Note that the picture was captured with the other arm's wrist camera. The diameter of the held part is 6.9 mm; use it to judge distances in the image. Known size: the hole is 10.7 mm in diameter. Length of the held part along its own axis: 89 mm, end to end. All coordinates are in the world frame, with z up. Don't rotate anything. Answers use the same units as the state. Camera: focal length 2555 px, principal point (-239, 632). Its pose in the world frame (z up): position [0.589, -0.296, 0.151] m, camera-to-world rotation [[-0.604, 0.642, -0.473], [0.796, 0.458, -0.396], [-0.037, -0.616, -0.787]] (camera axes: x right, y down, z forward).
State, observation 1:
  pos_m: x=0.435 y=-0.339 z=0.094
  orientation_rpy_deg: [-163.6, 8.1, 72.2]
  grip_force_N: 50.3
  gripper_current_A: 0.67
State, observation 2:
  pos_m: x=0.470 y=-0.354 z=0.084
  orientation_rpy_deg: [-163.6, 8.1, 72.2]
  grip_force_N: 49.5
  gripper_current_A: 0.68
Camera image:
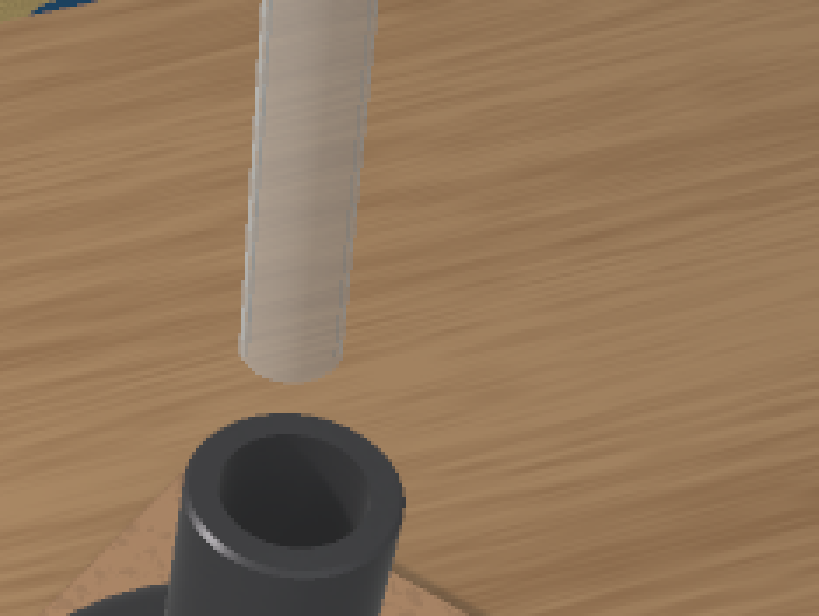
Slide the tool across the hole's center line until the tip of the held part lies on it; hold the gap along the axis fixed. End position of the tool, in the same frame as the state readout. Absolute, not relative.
x=0.472 y=-0.351 z=0.084
